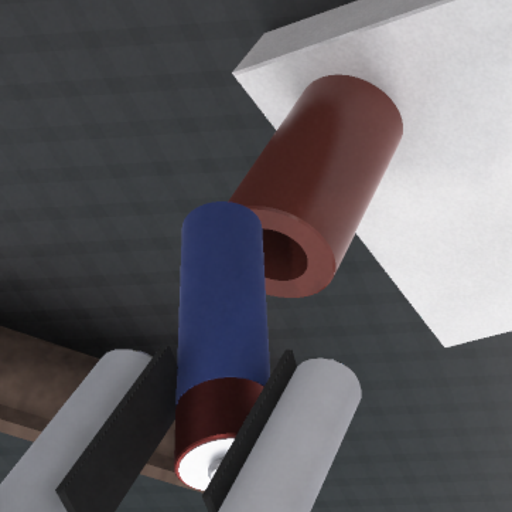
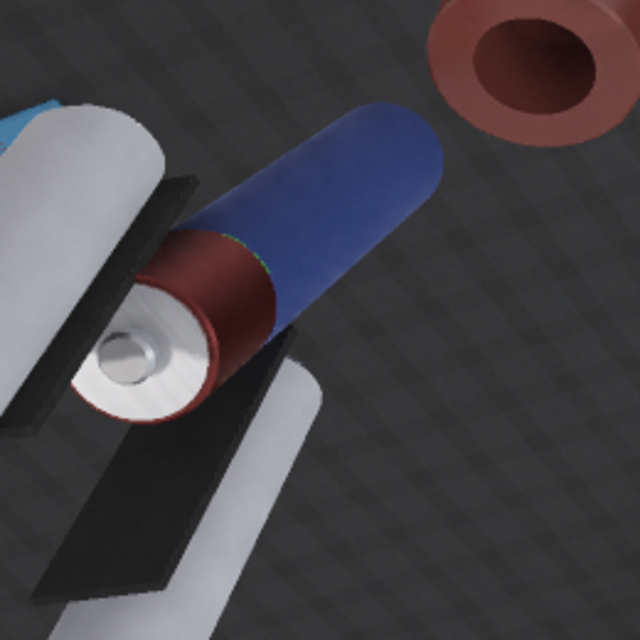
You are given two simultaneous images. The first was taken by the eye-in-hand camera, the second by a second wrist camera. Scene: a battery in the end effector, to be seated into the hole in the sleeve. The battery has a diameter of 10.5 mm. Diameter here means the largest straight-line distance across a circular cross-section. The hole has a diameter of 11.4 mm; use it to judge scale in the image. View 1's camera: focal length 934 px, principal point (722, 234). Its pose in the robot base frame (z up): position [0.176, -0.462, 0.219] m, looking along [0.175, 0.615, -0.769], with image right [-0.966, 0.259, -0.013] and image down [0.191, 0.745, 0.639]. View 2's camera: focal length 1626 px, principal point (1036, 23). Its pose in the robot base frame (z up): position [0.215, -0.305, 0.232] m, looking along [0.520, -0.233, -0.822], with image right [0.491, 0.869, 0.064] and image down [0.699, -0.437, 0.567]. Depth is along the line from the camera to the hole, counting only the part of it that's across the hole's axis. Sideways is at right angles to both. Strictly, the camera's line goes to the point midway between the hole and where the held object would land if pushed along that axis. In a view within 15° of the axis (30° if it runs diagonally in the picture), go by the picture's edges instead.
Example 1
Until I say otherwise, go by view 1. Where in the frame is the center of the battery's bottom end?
(222, 227)

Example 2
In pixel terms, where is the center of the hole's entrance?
(272, 255)

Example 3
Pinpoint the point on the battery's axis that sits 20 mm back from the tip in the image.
(223, 321)

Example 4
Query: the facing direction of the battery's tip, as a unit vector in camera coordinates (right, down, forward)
[-0.37, -0.64, 0.68]

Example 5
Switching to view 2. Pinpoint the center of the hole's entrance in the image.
(535, 67)

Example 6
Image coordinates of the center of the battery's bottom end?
(387, 156)

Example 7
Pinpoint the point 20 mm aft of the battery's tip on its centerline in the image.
(293, 229)

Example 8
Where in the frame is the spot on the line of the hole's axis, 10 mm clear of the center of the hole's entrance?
(513, 132)

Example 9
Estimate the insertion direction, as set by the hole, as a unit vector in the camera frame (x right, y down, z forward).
[-0.06, -0.57, 0.82]

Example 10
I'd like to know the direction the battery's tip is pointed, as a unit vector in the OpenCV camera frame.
[-0.02, -0.21, 0.98]

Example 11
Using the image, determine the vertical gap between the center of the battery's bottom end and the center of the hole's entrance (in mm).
8

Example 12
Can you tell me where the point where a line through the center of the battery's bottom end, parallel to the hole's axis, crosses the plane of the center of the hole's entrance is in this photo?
(410, 100)

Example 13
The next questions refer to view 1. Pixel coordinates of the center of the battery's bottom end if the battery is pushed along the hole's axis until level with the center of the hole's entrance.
(245, 193)

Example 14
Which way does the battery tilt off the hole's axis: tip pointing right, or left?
left

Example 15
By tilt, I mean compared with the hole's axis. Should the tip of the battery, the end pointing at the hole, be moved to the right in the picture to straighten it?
Yes

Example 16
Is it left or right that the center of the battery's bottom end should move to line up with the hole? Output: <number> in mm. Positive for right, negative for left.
8

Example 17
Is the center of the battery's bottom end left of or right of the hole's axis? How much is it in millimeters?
8 mm left

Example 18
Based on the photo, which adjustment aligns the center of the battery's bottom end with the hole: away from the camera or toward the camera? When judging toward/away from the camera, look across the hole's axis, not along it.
away

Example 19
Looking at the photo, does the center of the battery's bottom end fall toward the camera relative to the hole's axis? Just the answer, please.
yes

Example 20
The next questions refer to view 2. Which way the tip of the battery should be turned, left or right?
It should be turned to the left.

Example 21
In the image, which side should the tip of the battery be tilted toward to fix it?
Left
